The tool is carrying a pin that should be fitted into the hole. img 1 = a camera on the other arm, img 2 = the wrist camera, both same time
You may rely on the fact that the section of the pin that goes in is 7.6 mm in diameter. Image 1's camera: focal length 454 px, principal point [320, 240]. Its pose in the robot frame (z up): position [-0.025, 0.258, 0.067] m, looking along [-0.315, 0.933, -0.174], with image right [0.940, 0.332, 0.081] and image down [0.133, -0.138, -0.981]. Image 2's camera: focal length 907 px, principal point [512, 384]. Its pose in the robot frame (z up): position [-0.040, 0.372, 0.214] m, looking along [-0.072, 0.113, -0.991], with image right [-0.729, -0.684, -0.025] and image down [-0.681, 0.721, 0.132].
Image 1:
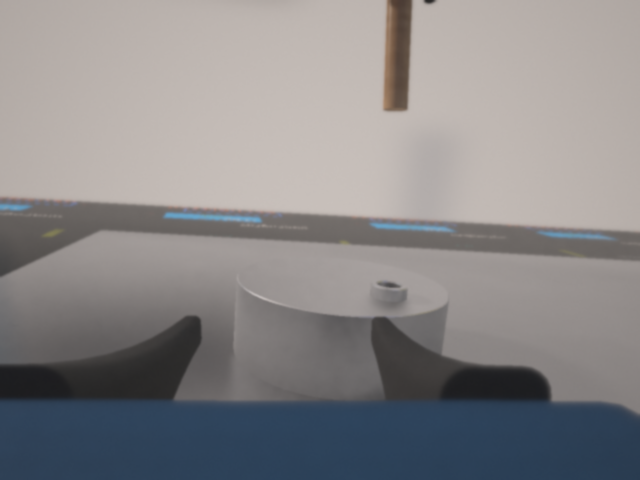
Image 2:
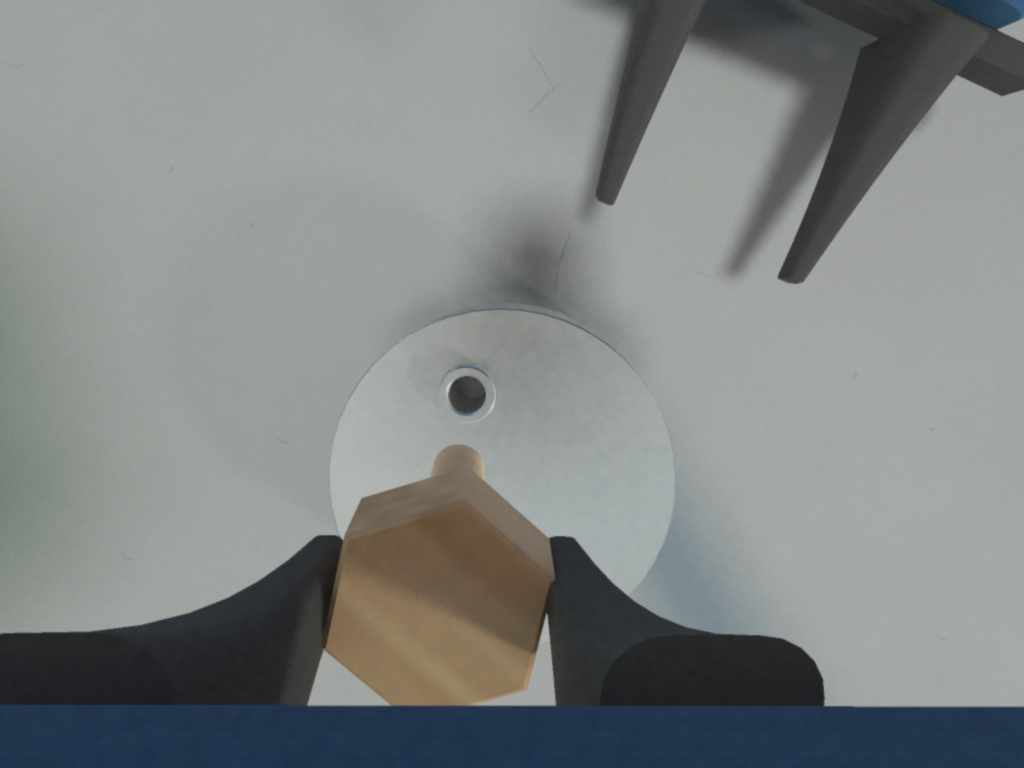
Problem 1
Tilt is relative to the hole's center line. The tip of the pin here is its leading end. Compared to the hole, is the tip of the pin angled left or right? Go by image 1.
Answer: Right.
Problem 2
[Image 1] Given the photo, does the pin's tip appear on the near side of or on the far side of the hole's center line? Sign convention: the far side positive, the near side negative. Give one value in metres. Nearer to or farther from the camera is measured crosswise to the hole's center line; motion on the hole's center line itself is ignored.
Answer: 0.0010
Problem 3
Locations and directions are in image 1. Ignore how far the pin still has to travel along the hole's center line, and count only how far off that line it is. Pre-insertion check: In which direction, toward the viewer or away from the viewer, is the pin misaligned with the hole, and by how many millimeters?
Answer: Away from the viewer, 1.0 mm
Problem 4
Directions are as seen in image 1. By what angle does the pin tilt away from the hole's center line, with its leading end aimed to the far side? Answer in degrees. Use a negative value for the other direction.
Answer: -1.7
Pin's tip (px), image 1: [395, 109]
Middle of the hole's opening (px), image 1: [389, 284]
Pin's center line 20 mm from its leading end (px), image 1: [398, 41]
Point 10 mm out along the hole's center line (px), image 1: [392, 254]
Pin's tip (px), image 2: [458, 469]
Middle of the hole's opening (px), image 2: [466, 395]
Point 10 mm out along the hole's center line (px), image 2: [463, 402]
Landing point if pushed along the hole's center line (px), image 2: [480, 409]
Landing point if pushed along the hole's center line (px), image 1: [377, 281]
